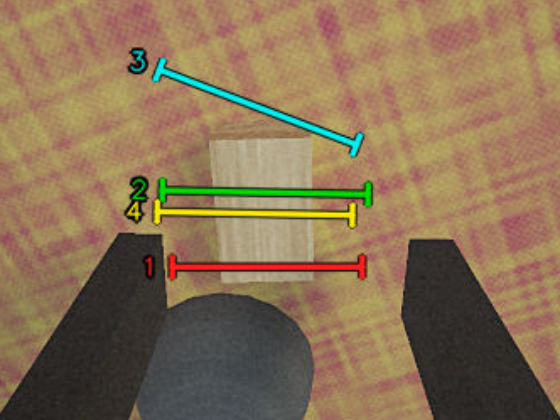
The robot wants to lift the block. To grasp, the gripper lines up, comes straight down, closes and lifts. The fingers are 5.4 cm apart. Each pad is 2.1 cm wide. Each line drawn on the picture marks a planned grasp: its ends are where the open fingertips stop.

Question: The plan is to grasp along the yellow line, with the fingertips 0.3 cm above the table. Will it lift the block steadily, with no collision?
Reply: Yes
